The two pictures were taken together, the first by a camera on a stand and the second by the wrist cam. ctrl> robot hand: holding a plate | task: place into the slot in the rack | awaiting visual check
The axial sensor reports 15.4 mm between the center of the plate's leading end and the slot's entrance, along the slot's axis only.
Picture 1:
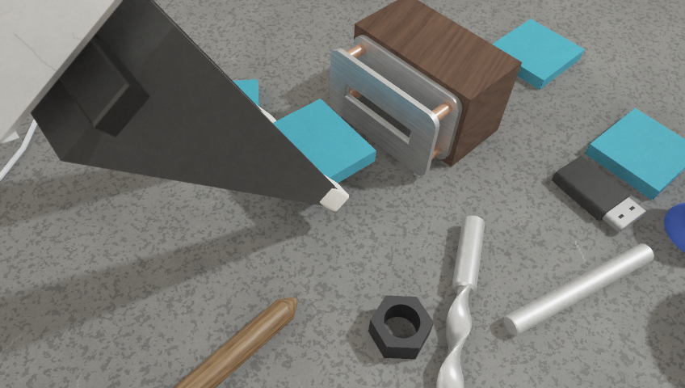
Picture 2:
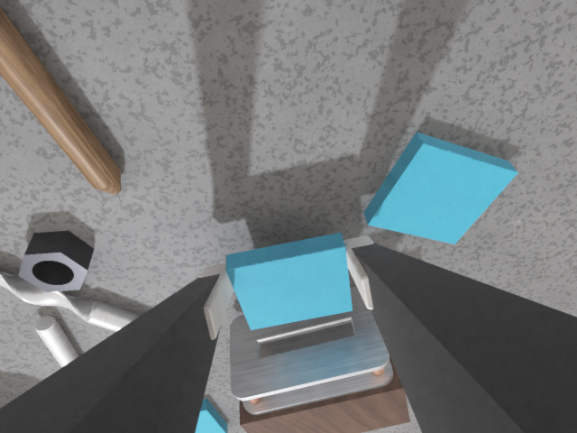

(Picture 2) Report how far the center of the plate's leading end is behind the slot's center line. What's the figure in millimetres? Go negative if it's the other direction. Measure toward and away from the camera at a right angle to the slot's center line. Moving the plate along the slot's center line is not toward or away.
0
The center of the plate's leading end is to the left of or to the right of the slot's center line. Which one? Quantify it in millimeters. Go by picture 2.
2 mm right
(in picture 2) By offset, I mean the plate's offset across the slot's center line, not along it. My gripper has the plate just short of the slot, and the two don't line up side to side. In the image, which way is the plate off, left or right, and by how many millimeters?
Right, 2 mm
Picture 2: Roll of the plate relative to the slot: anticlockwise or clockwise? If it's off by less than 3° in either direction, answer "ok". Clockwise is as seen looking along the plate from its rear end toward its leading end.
ok
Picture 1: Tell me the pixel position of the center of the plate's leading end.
(347, 128)
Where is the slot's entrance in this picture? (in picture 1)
(376, 112)
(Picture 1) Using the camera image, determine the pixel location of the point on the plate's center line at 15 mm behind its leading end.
(318, 144)
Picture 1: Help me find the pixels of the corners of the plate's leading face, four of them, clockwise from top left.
(320, 98), (376, 150), (375, 160), (320, 109)
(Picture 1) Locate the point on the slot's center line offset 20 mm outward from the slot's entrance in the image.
(342, 135)
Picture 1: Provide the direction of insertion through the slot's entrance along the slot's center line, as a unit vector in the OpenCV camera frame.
[0.72, -0.53, 0.44]
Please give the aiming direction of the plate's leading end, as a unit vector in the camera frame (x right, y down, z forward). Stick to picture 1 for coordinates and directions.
[0.79, -0.47, 0.40]
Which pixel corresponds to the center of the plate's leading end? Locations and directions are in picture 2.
(300, 313)
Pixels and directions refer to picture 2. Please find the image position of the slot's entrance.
(304, 337)
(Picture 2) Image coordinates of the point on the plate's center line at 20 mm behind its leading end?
(291, 280)
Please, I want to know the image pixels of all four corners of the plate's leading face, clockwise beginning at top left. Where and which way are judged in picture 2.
(250, 315), (348, 296), (352, 311), (250, 330)
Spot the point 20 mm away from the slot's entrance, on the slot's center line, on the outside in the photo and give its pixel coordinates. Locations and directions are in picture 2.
(292, 310)
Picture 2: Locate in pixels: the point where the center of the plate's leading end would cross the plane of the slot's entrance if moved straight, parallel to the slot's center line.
(309, 334)
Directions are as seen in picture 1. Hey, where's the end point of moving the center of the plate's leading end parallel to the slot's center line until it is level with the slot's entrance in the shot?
(372, 111)
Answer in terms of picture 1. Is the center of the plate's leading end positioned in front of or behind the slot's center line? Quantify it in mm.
2 mm behind
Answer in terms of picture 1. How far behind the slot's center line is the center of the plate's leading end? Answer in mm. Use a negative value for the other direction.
2
